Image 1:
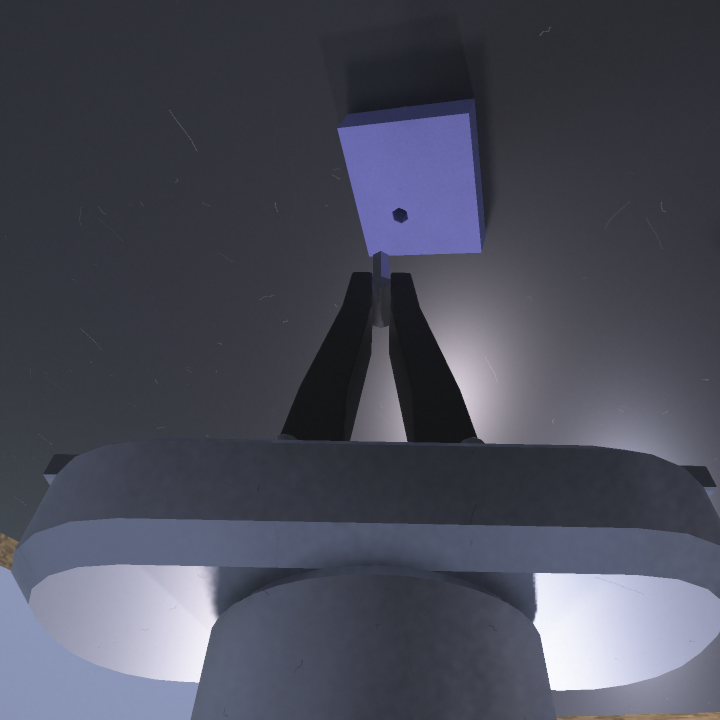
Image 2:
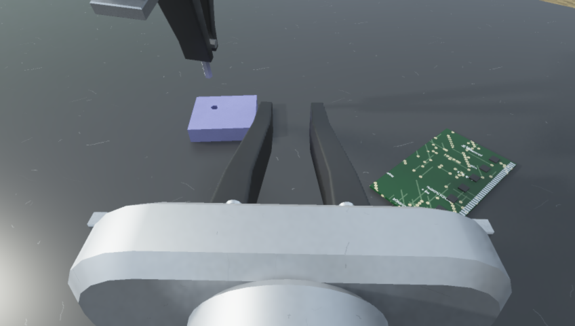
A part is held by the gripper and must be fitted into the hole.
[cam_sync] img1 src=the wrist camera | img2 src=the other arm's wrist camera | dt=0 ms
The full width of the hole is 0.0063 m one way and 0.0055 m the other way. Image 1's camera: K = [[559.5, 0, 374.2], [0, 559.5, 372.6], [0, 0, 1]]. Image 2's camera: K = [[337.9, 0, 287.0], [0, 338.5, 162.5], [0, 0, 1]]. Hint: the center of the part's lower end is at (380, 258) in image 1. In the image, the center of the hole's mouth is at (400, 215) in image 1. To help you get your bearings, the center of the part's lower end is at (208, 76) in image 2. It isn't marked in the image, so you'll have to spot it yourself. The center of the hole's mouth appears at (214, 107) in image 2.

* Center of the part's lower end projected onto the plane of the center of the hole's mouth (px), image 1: (400, 215)
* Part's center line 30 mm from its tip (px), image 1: (380, 310)
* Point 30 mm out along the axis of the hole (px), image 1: (379, 260)
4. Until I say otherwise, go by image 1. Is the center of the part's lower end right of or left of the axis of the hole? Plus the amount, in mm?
0 mm
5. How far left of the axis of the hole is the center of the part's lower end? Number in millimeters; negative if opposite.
0
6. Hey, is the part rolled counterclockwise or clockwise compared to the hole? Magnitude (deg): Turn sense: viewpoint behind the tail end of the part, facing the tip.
Clockwise, 12°
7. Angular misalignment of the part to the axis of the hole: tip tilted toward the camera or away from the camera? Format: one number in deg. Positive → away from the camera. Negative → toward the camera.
+9
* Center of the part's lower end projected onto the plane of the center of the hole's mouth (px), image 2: (214, 107)
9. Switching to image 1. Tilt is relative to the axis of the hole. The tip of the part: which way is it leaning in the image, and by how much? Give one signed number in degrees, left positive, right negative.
12°
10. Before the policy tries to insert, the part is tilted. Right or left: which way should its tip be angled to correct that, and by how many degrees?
Right, 12 degrees
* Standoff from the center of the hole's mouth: 28 mm
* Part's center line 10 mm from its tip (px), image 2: (206, 66)
